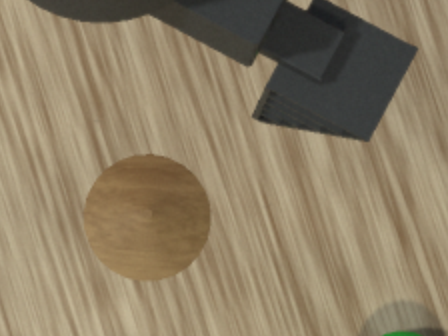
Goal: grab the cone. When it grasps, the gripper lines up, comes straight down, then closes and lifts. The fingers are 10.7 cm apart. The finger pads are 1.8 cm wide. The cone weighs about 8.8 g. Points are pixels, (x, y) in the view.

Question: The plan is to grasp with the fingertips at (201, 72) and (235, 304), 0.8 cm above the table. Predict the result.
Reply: The fingers miss it, and close on air.
